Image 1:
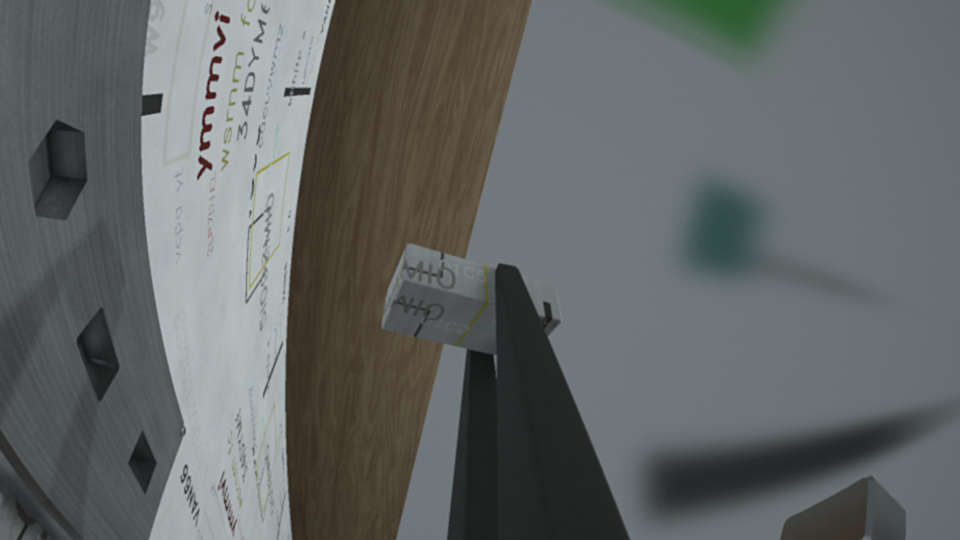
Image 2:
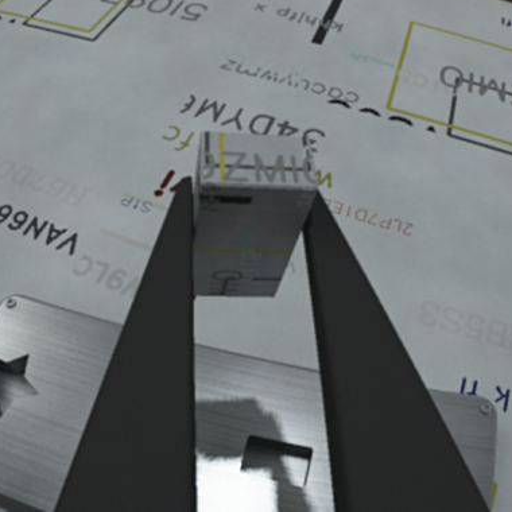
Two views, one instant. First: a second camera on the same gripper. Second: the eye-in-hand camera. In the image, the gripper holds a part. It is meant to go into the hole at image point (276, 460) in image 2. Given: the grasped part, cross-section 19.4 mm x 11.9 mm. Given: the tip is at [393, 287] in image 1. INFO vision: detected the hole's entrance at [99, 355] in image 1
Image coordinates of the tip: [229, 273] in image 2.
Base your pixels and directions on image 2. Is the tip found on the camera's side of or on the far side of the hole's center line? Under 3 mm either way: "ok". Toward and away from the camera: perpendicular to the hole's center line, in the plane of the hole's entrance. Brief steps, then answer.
Image 2: tip at [229, 273], hole at [276, 460]
Image 1: tip at [393, 287], hole at [99, 355]
Let g be the gap along the axis, d the offset away from image 2's camera, and s the offset to the right in image 2
s ≈ -18.4 mm
In image 2 it looks 35.4 mm out along the axis: 0.25 g + 0.95 d + 0.19 s = 35.4
In image 1 it looks 59.0 mm out along the axis: 0.84 g + 0.31 d + 0.44 s = 59.0
Solving: g = 71.7 mm, d = 22.1 mm
Answer: Far side
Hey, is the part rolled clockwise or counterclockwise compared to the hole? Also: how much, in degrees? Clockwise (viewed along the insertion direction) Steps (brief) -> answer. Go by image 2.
Across its tip, its midline runs from [187, 272] to [271, 274]
Matched to the hole, that would run from [189, 262] to [270, 285]
So it's rolled about 17° counterclockwise
Answer: 17° counterclockwise
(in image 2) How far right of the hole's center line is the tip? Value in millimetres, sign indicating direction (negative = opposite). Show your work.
Tip at [229, 273], hole at [276, 460]
Gap along the axis ≈ 71.3 mm
Pushed straight in, it lands at [227, 387]
Its miss has a component of 58.9 px left
Scale that way ≈ 3.2 px/mm
Offset = 58.9 / 3.2 = 18.4 mm
Answer: -18.4
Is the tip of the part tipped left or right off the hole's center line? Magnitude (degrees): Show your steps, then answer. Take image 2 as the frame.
Tip at [229, 273]
30 mm back along its center line: [250, 191]
If it were straight, that would be at [231, 186]
The difference has a component of 19.7 px right
At about 5.54 px/mm, that's 19.7 / 5.54 = 3.6 mm
Its tail end leans asin(3.6 / 30) = 7° that way, so its tip points left
Answer: 7° left
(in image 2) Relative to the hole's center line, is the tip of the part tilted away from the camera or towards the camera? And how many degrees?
1° away
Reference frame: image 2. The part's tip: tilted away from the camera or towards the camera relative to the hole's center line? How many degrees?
1° away
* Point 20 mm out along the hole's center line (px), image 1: [166, 373]
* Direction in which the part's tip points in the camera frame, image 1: [-0.92, -0.26, -0.29]
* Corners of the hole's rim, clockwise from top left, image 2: [248, 434], [314, 447], [305, 487], [238, 473]
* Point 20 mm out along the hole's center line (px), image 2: [282, 444]
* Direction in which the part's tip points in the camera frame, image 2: [-0.11, 0.67, 0.74]
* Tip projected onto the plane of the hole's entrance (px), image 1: [123, 240]
